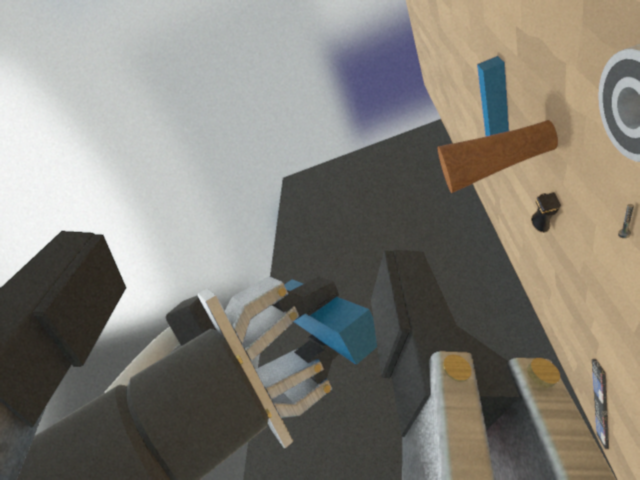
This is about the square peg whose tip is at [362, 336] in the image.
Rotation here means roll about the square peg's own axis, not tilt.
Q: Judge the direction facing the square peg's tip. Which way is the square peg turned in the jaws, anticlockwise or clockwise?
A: anticlockwise
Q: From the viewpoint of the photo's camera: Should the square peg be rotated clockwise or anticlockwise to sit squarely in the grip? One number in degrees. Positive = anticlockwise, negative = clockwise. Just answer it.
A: -4
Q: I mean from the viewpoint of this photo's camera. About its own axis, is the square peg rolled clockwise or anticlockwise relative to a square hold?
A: anticlockwise
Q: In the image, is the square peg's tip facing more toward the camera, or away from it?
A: toward
